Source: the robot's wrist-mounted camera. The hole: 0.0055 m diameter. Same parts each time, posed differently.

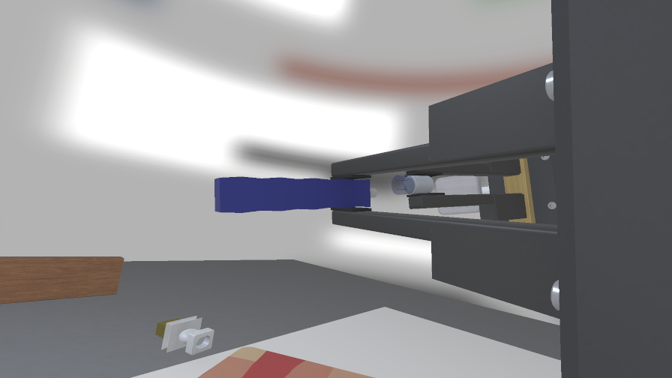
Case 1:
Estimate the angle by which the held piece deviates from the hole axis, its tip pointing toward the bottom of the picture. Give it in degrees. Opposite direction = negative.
0
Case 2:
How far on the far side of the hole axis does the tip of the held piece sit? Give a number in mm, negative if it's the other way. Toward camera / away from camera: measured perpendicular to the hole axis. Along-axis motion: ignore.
-0.3
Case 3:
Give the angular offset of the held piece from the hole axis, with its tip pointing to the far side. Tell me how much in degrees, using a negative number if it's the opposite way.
4
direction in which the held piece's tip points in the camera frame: [0.84, 0.00, 0.54]
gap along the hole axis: 15.8 mm

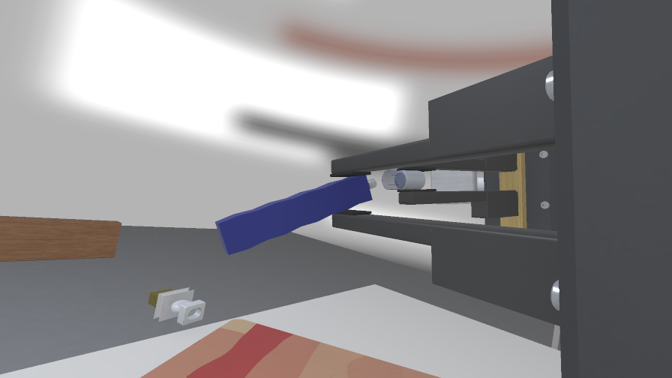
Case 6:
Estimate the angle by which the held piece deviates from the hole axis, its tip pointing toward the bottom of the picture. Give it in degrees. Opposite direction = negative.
-16
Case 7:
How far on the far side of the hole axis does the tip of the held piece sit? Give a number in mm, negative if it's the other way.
-0.2
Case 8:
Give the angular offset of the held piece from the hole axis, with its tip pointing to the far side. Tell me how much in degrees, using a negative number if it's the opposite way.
1
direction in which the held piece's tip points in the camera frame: [0.83, -0.29, 0.47]
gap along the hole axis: 9.1 mm

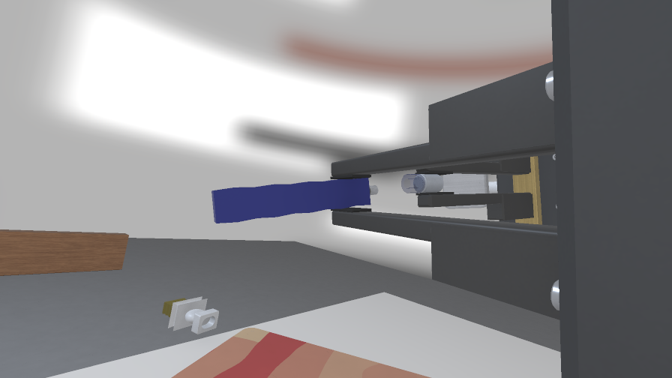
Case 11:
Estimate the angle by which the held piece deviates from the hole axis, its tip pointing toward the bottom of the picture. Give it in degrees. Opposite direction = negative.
-4
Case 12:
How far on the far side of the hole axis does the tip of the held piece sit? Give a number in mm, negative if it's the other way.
0.1
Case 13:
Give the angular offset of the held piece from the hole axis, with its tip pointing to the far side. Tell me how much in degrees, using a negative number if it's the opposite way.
-2
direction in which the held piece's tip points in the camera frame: [0.89, -0.08, 0.45]
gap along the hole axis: 21.3 mm

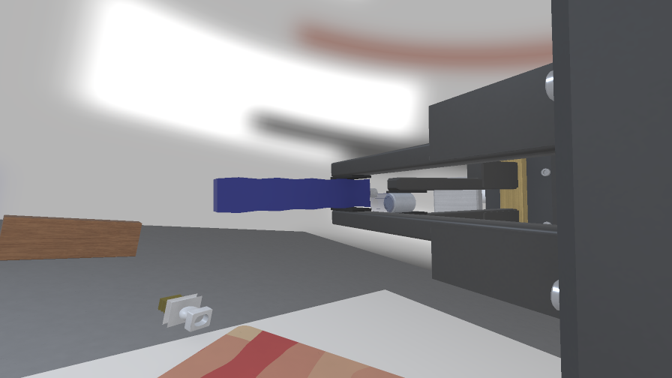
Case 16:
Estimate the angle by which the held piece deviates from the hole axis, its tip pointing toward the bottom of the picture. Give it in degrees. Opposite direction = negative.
0
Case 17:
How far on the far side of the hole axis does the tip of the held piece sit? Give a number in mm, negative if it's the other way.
-0.5
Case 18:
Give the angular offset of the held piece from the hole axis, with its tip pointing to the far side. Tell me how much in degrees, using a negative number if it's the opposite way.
4
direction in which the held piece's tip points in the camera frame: [0.86, -0.01, 0.50]
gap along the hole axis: 0.3 mm
